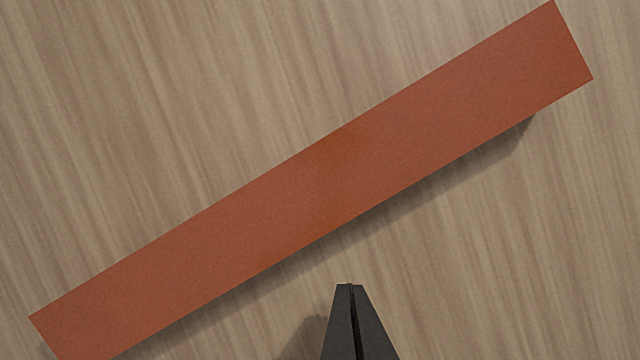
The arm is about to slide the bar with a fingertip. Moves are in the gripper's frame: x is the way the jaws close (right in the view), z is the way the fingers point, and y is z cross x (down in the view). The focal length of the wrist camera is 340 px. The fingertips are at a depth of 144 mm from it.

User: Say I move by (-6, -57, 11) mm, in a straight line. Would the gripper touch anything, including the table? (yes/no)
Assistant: yes

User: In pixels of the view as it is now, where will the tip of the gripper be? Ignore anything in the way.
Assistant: (338, 158)

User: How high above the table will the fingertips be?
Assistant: 21 mm
